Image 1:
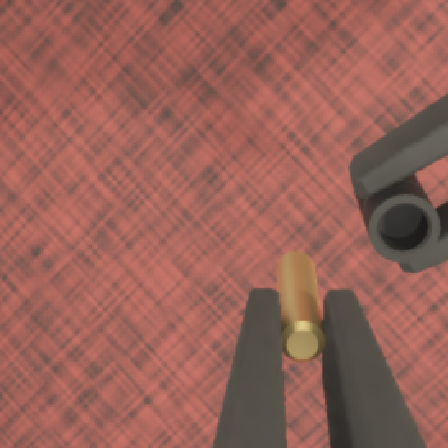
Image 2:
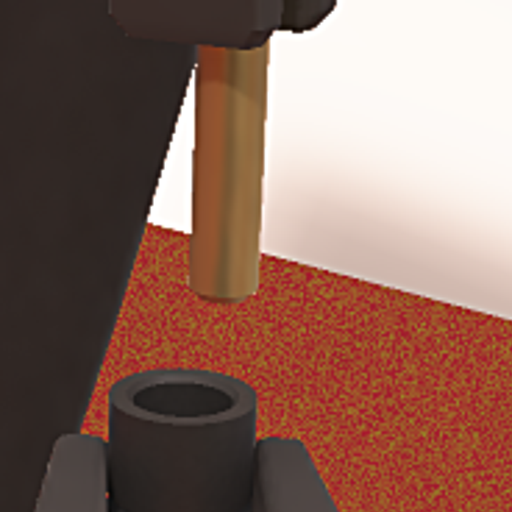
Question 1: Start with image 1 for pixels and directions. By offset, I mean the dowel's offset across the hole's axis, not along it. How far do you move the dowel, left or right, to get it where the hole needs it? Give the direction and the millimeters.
19.0 mm right
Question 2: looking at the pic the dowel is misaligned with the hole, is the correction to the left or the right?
to the right
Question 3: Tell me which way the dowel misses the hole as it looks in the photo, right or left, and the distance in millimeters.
Left, 19.0 millimeters
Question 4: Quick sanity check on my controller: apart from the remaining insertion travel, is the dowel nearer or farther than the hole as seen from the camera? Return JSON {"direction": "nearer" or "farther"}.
{"direction": "farther"}
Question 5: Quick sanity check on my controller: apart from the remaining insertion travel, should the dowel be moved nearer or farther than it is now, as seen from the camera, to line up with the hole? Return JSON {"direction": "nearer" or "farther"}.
{"direction": "nearer"}
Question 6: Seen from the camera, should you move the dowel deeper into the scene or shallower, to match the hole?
Shallower
